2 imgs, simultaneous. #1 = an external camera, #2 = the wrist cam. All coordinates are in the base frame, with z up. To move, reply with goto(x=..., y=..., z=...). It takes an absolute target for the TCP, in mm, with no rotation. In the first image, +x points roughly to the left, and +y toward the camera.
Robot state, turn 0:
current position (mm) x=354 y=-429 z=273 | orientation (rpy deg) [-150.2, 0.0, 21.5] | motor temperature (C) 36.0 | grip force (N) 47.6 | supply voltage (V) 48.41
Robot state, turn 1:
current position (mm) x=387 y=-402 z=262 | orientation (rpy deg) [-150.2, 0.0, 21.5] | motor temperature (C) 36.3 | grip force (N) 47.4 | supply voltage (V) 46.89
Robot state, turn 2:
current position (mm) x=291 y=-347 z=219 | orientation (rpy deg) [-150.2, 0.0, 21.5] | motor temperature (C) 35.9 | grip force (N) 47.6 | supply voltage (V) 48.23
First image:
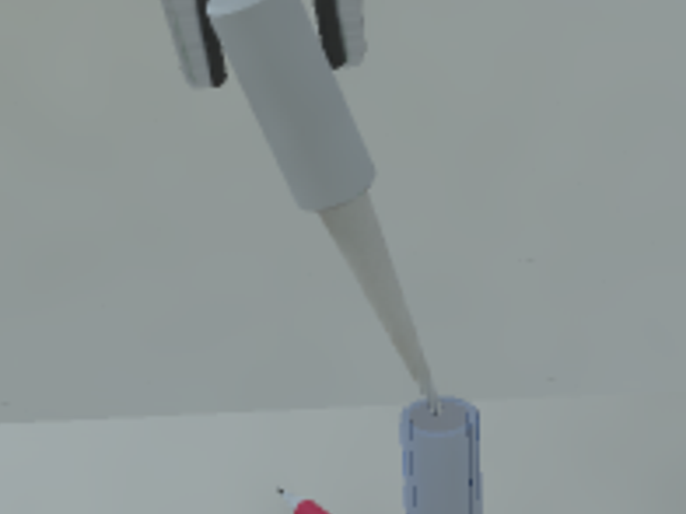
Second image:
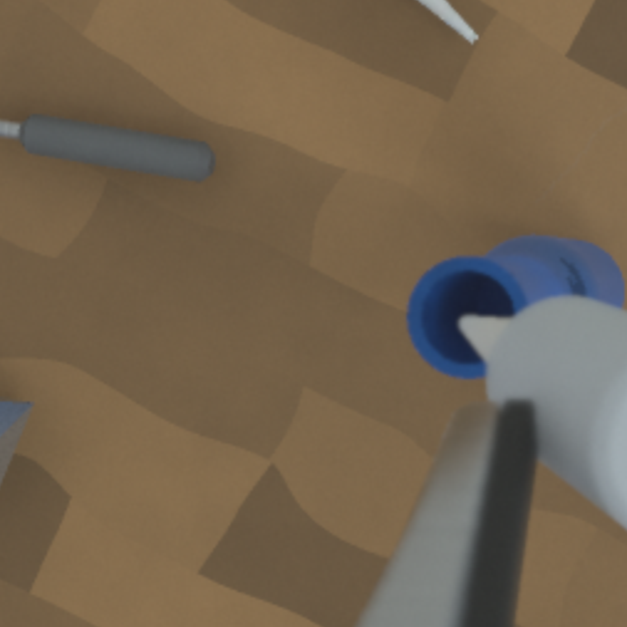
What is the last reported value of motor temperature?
35.9 C
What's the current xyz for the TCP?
x=291 y=-347 z=219
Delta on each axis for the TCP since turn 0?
x=-63 y=82 z=-54
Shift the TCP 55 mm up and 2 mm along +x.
goto(x=293, y=-347, z=274)
